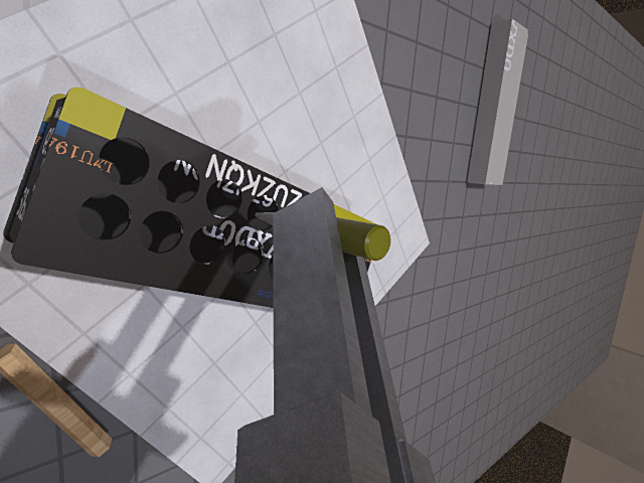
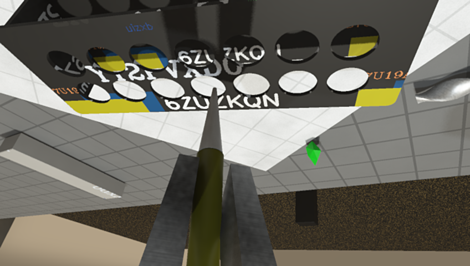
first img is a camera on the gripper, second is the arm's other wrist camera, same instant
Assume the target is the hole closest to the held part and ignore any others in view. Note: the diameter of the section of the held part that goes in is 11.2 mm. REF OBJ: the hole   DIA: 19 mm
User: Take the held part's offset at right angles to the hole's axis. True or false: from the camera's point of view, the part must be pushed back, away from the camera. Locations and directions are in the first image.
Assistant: True

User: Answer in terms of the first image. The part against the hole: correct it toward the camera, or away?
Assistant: away

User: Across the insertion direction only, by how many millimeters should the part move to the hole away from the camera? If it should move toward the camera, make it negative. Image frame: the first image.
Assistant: +4.8 mm

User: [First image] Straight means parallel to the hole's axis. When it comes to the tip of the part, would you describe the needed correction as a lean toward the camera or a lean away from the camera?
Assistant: Toward

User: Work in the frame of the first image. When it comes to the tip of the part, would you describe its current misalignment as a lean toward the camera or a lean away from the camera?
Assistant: Away

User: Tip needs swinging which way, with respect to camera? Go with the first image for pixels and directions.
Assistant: Toward the camera.

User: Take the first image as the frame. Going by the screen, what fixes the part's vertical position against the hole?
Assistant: Bring it higher

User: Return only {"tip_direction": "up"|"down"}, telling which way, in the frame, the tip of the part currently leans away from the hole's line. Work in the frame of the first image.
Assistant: {"tip_direction": "down"}

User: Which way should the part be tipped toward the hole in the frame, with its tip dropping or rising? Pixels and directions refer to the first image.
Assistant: rising

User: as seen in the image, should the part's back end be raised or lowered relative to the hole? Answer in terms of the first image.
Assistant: it should be lowered.
